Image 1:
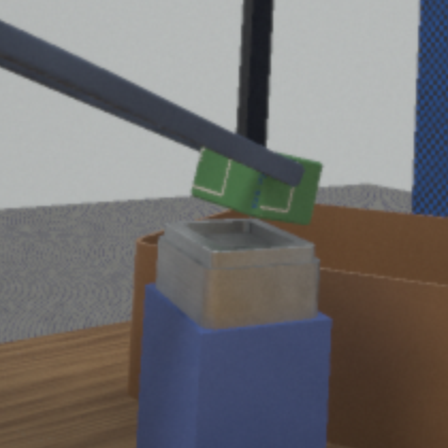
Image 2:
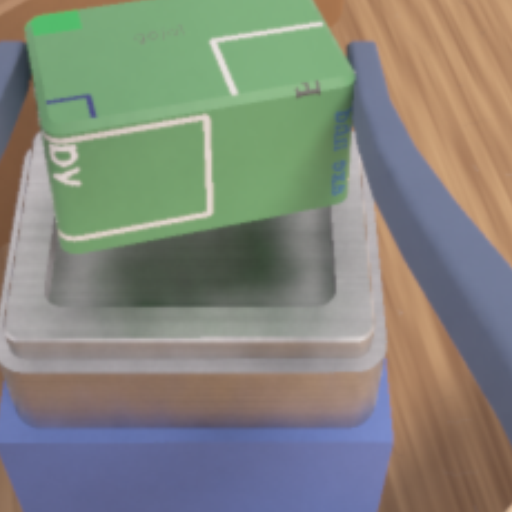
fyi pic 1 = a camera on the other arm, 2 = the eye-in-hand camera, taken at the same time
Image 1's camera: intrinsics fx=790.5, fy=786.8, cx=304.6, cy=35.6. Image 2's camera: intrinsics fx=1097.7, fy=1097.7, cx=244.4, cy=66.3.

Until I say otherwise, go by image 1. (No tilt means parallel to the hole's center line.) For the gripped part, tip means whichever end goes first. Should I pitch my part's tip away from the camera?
Yes.

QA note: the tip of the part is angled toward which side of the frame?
Left

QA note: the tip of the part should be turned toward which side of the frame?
Right

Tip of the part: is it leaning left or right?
Left.

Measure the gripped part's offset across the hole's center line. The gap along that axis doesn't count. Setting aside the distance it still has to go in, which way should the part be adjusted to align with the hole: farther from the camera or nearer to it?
Nearer

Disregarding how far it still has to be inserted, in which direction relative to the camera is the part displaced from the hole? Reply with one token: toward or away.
away

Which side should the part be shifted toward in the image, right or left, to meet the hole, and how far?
Left, 3.7 mm

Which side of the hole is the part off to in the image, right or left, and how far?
Right, 3.7 mm
